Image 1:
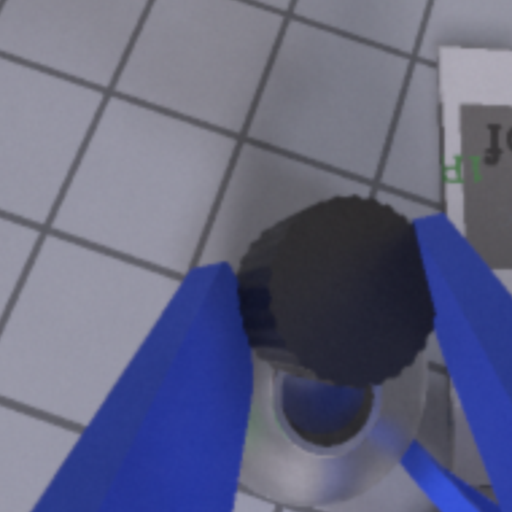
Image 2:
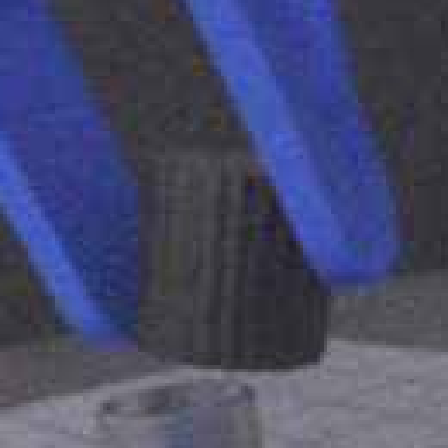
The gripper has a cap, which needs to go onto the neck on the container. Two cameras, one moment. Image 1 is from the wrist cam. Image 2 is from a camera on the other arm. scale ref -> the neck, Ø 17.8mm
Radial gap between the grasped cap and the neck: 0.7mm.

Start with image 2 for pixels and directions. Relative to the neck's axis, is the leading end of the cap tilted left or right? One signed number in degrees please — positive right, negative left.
-12

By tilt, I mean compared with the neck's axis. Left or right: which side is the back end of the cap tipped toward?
Right

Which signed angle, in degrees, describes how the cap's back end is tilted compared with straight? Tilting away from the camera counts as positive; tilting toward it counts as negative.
-7°

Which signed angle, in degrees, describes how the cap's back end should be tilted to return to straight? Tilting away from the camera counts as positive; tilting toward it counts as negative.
+7°

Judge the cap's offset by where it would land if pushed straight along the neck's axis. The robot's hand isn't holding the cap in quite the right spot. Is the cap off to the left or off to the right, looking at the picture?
It's off to the right.

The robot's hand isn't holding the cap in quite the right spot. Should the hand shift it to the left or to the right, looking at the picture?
It should shift it to the left.

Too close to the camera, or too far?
Too far.

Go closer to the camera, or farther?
Closer.
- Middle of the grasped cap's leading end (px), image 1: (306, 293)
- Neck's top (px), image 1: (327, 393)
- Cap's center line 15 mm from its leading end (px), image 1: (338, 289)
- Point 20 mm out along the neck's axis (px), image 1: (343, 416)
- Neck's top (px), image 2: (174, 397)
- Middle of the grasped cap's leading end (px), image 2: (228, 344)
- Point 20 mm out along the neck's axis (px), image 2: (148, 216)
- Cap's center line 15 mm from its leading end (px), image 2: (238, 222)
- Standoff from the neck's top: 3.0 mm
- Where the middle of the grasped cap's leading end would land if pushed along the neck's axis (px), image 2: (231, 367)
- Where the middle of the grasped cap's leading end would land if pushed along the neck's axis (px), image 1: (305, 293)

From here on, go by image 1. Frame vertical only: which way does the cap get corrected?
Toward the bottom
